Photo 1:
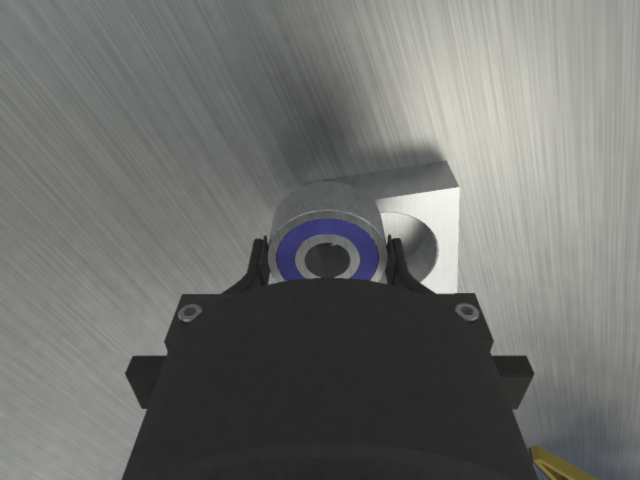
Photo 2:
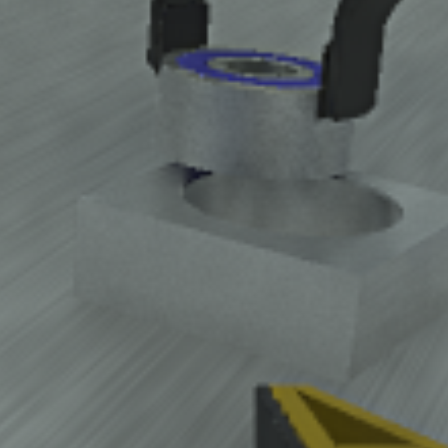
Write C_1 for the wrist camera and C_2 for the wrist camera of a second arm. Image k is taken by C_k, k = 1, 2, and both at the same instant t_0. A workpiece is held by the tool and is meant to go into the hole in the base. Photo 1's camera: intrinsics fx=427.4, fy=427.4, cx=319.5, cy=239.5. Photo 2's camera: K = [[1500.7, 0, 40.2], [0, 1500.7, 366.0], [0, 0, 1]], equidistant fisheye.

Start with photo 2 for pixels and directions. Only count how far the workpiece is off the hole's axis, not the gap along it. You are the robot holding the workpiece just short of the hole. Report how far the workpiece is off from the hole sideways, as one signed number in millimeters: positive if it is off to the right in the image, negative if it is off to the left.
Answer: -9 mm
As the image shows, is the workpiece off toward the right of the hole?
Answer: No
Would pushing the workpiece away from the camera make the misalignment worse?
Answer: Yes
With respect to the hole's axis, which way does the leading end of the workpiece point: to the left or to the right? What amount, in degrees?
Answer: Left, 1°
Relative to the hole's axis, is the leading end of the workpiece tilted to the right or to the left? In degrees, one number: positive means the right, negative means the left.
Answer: -1
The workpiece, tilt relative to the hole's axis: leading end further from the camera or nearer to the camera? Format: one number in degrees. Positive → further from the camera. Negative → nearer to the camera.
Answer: -1
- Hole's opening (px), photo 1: x=383, y=257
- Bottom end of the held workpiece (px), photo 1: x=327, y=229
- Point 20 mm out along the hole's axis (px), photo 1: x=389, y=294
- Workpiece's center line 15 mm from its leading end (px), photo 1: x=327, y=255
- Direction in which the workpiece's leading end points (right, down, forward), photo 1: [0.01, -0.60, 0.80]
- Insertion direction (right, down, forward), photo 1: [0.01, -0.62, 0.78]
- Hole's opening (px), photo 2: x=292, y=199
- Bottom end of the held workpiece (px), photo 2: x=251, y=152
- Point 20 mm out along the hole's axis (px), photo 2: x=303, y=95
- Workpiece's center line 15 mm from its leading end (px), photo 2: x=259, y=80
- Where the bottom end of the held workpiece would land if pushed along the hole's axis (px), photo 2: x=251, y=159
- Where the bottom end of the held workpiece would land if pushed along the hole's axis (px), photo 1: x=327, y=227
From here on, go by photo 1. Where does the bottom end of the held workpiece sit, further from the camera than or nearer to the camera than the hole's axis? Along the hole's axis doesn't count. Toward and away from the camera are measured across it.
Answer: Nearer
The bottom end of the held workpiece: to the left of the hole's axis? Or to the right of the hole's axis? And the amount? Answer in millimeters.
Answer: Left, 20 mm
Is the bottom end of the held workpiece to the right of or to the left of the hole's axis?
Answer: Left
